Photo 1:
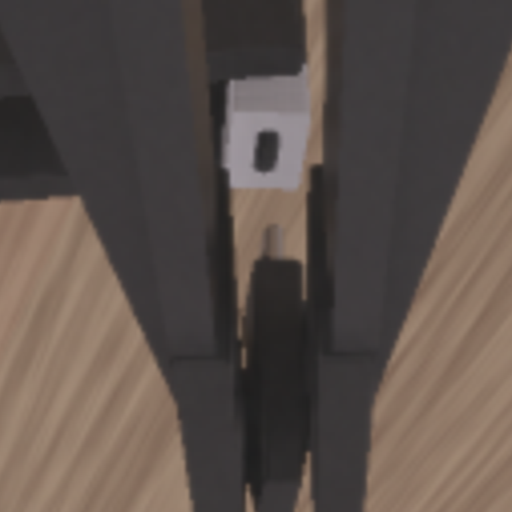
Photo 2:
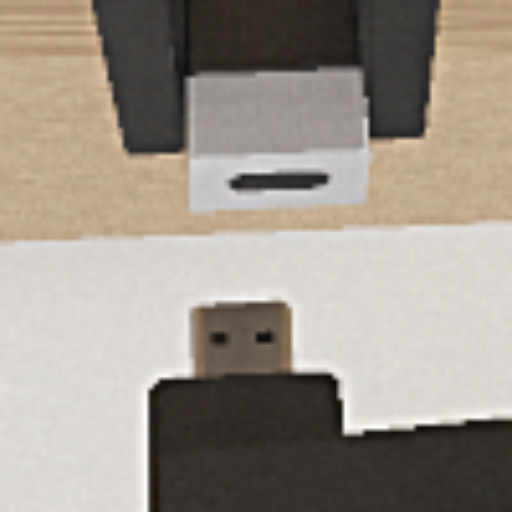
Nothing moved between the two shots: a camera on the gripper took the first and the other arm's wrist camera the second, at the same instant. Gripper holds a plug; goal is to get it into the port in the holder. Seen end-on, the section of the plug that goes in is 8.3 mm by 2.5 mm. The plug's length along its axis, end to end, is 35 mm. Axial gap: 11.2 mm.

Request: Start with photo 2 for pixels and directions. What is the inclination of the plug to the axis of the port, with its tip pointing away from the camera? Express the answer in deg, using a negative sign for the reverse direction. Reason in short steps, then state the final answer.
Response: Tip at (240, 307)
10 mm back along its center line: (245, 424)
If it were straight, that would be at (245, 424)
The difference has a component of 0.1 px toward the camera
At about 4.92 px/mm, that's 0.1 / 4.92 = 0.0 mm
Its tail end leans asin(0.0 / 10) = 0° that way
So: 0
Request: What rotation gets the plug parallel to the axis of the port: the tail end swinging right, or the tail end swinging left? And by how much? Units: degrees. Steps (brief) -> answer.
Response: Tip at (240, 307)
10 mm back along its center line: (245, 424)
If it were straight, that would be at (245, 424)
The difference has a component of 0.0 px right
At about 12.69 px/mm, that's 0.0 / 12.69 = 0.0 mm
Its tail end leans asin(0.0 / 10) = 0° that way
So: 0°
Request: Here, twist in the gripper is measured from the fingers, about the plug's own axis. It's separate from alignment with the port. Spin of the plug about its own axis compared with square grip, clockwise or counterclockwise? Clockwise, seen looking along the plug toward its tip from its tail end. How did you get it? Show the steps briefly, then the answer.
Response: Across its tip, its midline runs from (190, 309) to (289, 305)
Square in the fingers, that would run from (190, 312) to (289, 302)
So it's rolled about 7° clockwise
So: clockwise
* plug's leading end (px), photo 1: (270, 242)
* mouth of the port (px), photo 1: (266, 151)
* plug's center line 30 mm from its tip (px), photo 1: (277, 459)
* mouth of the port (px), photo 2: (279, 181)
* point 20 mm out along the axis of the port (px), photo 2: (292, 404)
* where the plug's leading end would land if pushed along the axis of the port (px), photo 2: (234, 186)
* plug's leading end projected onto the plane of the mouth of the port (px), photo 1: (268, 170)
